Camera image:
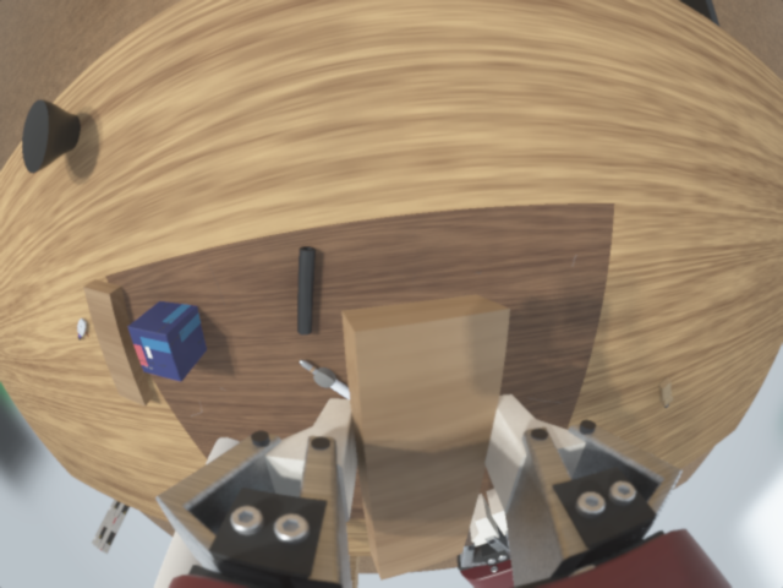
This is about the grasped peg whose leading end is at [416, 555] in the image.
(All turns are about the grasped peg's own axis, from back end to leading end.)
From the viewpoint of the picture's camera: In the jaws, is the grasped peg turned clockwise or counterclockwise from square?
counterclockwise

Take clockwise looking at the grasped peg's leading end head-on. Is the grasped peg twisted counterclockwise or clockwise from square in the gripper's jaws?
clockwise

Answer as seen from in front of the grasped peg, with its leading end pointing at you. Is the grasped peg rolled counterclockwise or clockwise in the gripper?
clockwise

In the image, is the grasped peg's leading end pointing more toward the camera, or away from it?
away

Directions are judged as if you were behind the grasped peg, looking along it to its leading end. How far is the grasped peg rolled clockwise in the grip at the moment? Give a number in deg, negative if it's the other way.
-19
